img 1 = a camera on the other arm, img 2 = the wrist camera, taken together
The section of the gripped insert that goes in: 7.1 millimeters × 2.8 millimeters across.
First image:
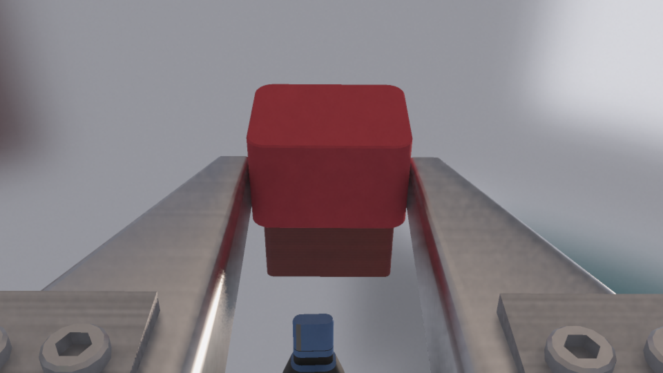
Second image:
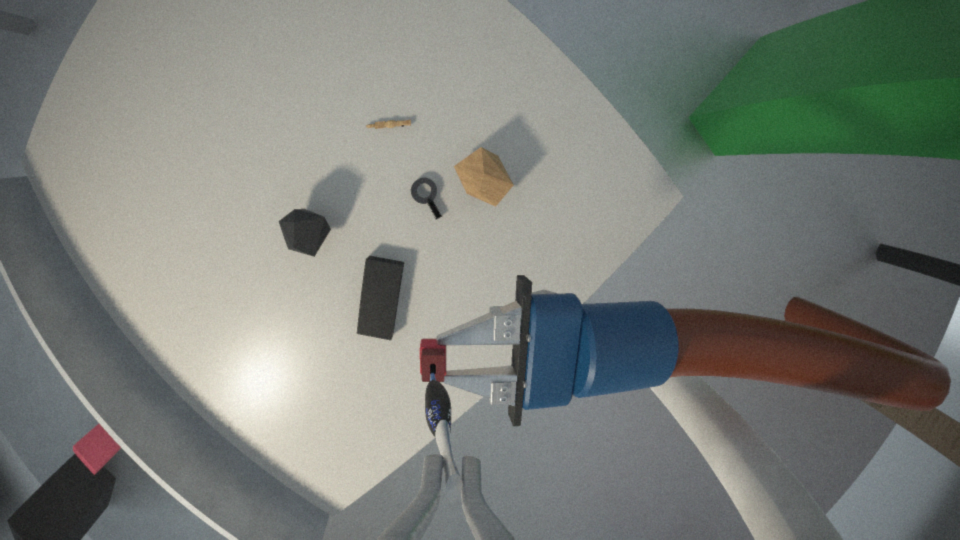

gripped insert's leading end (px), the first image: [313, 319]
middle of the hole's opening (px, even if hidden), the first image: [328, 245]
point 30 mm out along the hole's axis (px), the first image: [328, 368]
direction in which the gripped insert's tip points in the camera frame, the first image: [0.01, -0.87, -0.50]
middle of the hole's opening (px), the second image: [432, 369]
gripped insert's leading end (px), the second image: [432, 378]
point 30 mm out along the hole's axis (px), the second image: [431, 394]
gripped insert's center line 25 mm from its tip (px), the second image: [436, 401]
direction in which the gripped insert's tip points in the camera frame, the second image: [-0.20, -0.22, 0.96]
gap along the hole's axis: 17 mm
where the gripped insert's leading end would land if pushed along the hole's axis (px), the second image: [432, 365]
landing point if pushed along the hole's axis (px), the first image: [312, 245]

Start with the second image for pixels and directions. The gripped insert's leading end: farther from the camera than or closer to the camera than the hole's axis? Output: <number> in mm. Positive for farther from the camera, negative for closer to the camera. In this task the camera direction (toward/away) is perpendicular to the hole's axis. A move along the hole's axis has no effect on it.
-3

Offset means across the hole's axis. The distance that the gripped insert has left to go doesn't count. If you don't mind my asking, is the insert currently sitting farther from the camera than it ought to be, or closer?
closer

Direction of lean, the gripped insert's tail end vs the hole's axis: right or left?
right

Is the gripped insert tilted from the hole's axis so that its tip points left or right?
left
